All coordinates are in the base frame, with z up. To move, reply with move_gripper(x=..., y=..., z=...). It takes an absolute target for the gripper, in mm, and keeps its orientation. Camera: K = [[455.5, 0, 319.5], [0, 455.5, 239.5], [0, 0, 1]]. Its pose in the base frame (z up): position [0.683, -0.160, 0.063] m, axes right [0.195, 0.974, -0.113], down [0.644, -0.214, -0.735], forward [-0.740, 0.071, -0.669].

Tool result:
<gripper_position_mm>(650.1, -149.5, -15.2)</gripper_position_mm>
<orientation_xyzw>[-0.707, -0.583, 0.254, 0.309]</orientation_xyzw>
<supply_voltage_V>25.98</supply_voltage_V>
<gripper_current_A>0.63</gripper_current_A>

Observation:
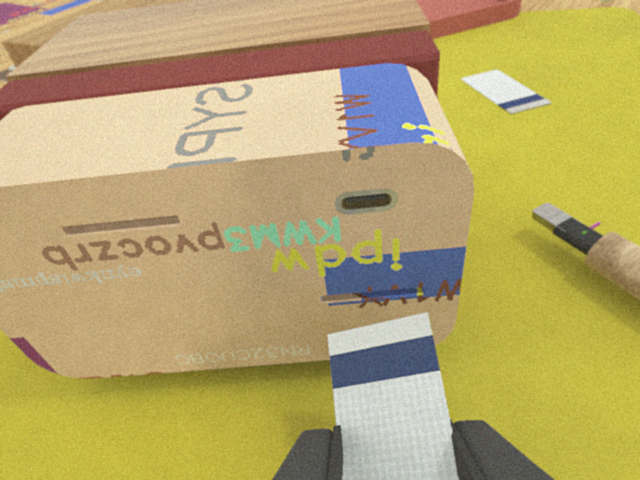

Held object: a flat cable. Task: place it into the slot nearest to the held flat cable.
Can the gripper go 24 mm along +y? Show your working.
Now at (650.1, -149.5, -15.2)
Move by (0.0, 24.0, 0.0)
x: 650.1 + 0.0 = 650.1
y: -149.5 + 24.0 = -125.5
z: -15.2 + 0.0 = -15.2
Answer: move_gripper(x=650.1, y=-125.5, z=-15.2)

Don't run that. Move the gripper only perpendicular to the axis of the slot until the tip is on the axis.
move_gripper(x=650.1, y=-149.5, z=-17.7)
